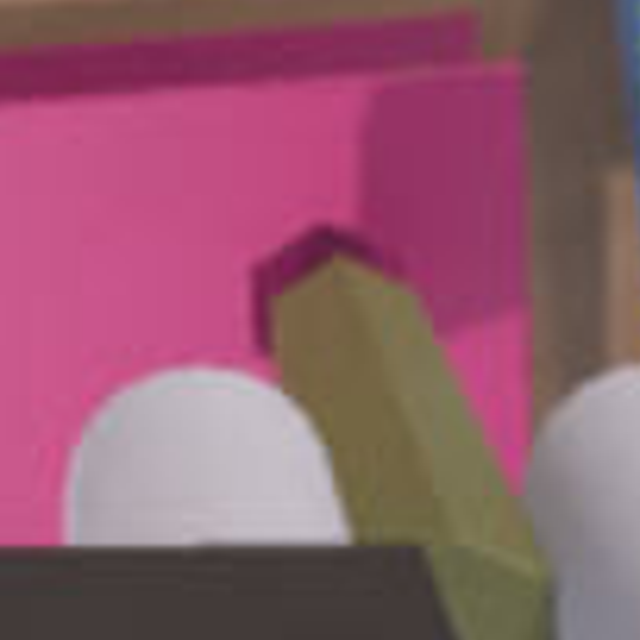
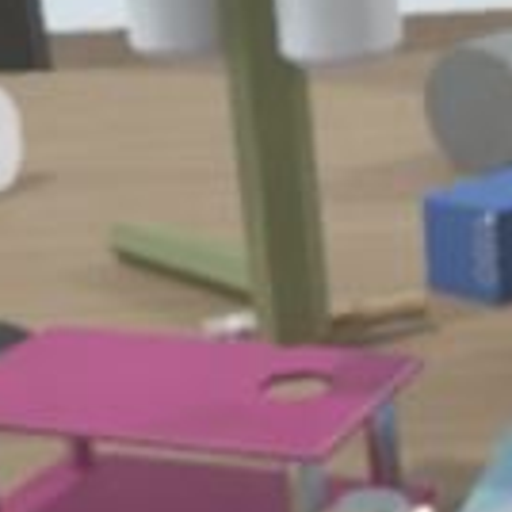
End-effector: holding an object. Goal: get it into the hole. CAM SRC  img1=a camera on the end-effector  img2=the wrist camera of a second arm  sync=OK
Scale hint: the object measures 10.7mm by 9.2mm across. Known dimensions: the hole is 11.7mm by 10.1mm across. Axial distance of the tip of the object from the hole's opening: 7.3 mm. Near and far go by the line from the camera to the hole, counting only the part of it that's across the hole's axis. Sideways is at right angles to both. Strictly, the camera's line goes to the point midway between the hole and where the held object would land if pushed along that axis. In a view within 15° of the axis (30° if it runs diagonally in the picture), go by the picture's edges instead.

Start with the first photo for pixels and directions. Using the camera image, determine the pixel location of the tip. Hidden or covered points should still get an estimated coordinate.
[343, 334]
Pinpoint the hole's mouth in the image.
[326, 305]
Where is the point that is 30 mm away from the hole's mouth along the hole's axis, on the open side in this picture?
[374, 438]
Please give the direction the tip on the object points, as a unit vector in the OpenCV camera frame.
[-0.02, -0.35, 0.93]
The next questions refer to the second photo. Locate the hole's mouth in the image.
[296, 384]
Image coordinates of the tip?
[294, 336]
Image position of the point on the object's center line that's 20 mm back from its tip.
[280, 198]
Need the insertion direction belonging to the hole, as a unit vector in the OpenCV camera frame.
[0.03, 0.91, 0.41]
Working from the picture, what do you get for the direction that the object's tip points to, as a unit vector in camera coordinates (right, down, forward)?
[0.03, 0.91, 0.41]
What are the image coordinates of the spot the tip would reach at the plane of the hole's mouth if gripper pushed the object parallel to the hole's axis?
[299, 384]
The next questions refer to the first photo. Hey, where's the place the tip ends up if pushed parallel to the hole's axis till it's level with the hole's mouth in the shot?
[333, 306]
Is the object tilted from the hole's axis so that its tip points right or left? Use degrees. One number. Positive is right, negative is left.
0
